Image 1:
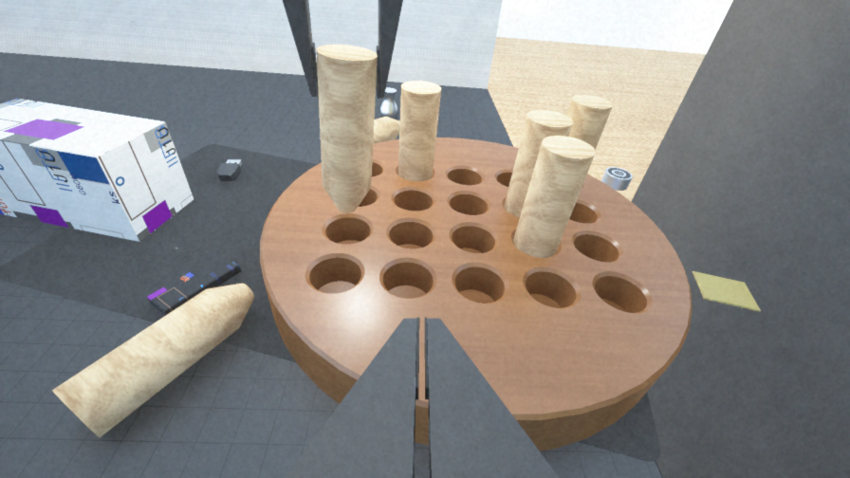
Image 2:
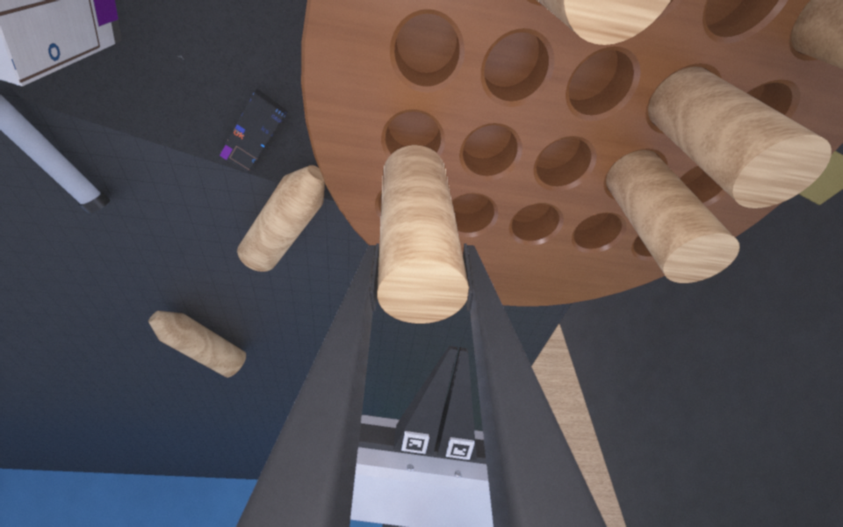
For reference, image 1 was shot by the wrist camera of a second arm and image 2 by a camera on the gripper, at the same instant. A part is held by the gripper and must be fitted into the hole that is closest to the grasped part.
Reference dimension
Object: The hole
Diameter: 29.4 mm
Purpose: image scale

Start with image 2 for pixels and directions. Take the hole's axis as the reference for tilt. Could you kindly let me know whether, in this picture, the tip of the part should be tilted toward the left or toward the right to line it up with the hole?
The tip should be tilted toward the right.
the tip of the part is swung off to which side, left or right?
left
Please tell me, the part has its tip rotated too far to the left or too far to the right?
Too far to the left.
